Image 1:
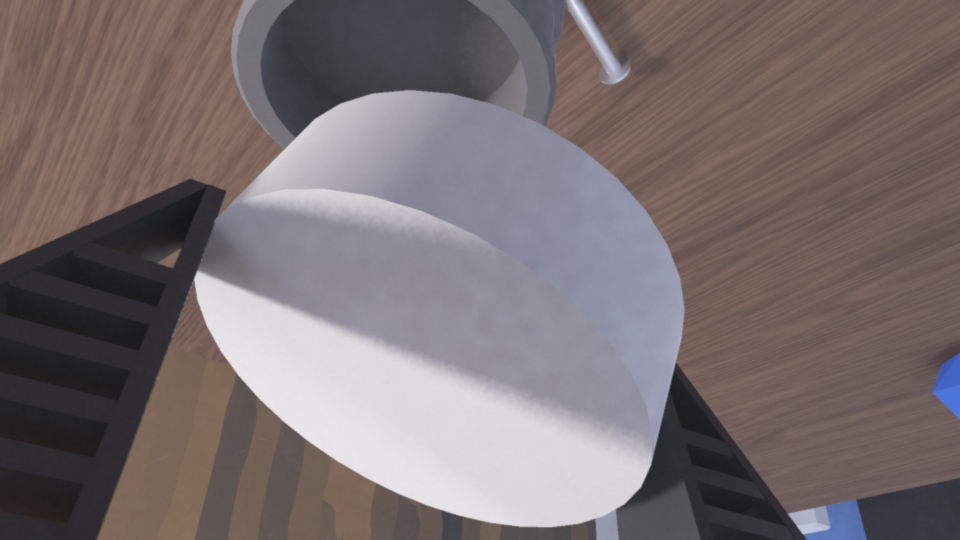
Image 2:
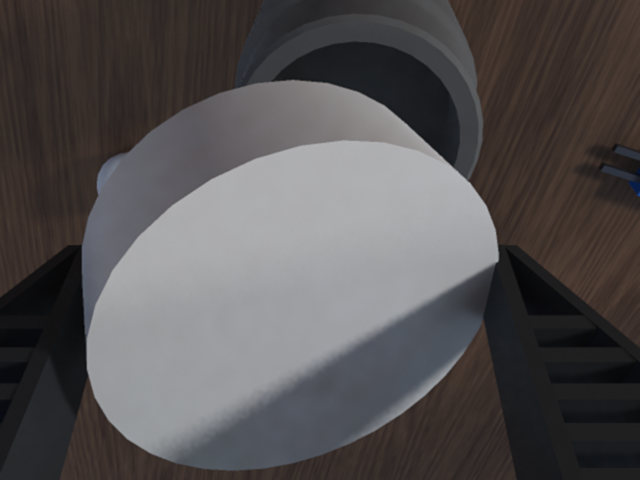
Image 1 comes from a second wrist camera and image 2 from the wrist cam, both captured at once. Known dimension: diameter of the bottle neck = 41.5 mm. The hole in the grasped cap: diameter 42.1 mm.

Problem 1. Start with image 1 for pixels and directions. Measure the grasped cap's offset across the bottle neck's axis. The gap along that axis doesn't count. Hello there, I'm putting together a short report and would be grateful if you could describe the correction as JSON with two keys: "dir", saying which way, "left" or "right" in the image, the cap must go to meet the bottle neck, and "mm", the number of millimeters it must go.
{"dir": "left", "mm": 10.6}
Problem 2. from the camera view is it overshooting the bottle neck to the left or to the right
to the right
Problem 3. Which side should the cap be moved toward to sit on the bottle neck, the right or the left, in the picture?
left
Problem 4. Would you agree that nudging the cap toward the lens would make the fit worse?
No
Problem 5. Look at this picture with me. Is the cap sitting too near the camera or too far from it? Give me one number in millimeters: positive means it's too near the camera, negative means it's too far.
-1.7 mm
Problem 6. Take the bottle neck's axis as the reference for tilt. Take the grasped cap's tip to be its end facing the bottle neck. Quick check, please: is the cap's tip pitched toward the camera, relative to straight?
No
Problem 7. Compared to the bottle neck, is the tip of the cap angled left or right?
Right.
